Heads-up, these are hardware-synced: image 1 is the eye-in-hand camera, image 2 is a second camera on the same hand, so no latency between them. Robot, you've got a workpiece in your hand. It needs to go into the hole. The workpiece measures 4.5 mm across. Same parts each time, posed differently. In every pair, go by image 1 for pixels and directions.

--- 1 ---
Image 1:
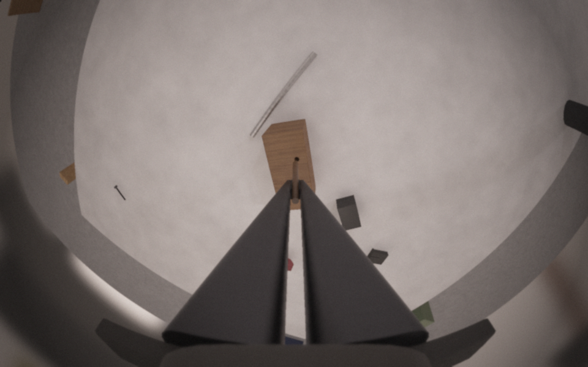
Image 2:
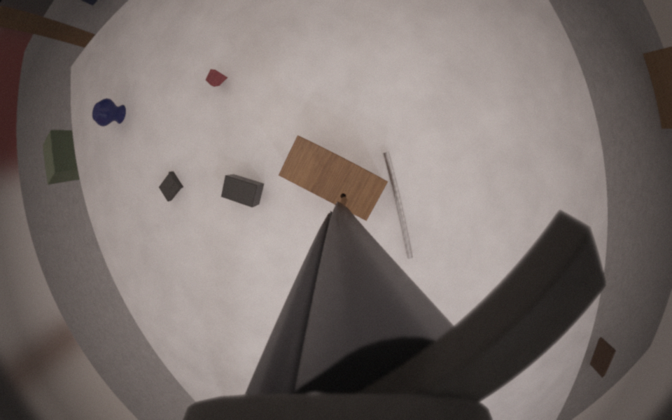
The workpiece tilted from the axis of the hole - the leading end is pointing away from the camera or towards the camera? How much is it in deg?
2° away

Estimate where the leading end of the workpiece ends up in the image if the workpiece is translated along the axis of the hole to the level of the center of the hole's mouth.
(296, 157)

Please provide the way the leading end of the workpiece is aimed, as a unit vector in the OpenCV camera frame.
[0.00, -0.49, 0.87]

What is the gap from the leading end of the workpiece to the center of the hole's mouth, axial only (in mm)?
12.9

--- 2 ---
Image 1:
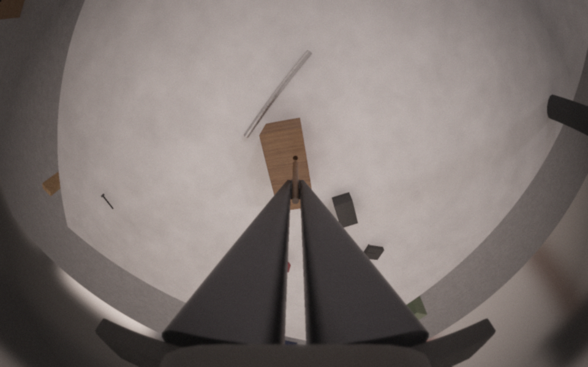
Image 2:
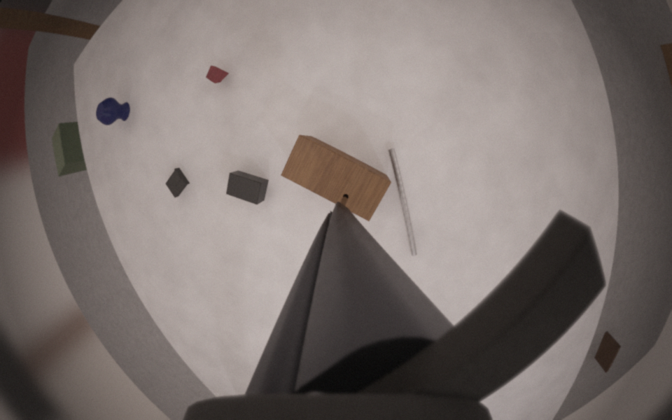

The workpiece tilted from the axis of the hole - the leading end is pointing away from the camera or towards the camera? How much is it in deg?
0°

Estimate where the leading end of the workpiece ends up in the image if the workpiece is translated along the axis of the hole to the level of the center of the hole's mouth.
(295, 158)

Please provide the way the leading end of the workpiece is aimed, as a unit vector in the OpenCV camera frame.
[0.00, -0.49, 0.87]

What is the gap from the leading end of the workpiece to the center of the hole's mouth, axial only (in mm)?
11.5

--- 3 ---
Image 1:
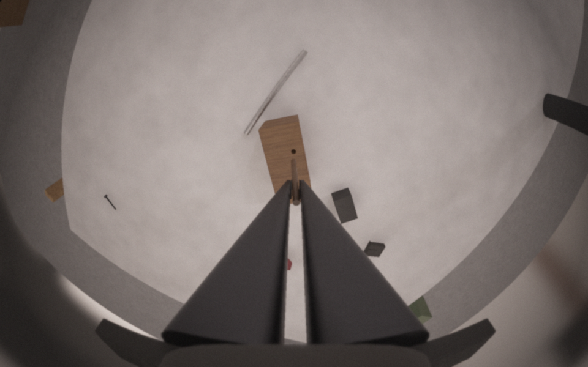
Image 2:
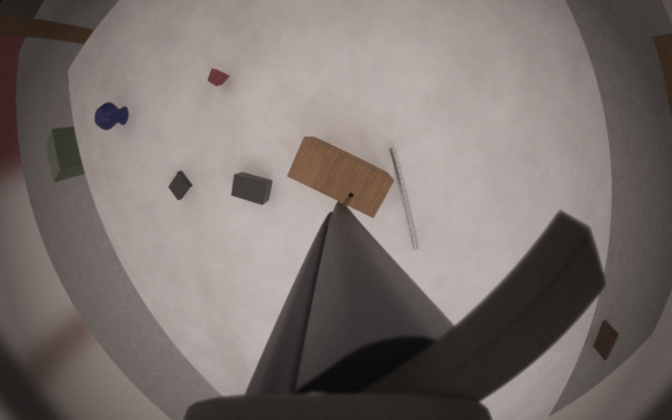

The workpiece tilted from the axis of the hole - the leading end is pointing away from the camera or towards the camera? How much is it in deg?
5° towards

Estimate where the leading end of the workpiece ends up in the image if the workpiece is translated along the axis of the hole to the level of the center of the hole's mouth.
(293, 153)

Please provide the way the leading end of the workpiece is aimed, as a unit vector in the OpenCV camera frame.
[-0.04, -0.54, 0.84]

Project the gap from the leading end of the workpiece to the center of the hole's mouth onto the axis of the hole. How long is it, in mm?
Unclear at this size: probably 10 to 31 mm. A closer look would help.

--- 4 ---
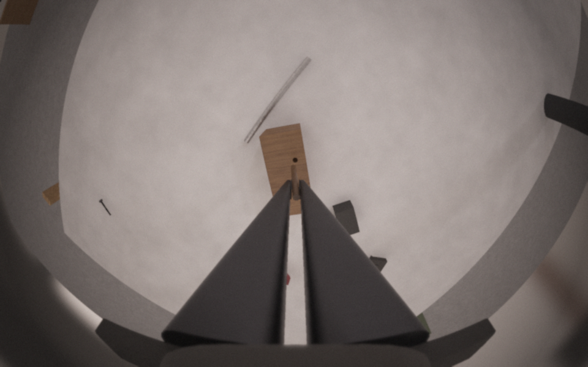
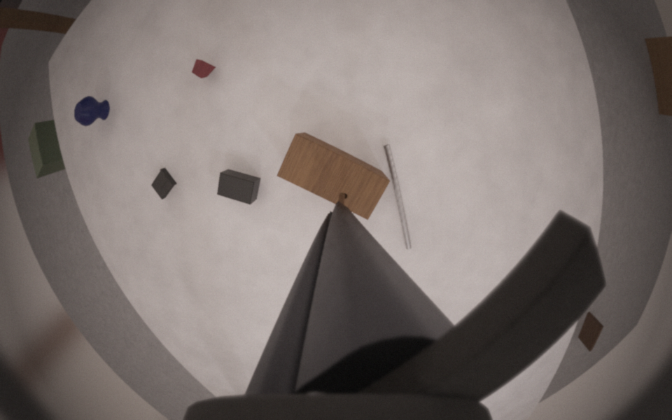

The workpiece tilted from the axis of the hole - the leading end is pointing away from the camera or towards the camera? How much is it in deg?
0°

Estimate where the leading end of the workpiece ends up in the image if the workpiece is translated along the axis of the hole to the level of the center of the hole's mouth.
(293, 163)

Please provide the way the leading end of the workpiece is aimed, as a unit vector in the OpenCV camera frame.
[-0.04, -0.39, 0.92]

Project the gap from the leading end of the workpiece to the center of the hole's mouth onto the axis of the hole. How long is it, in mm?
Unclear at this size: probably 0 to 20 mm. A closer look would help.
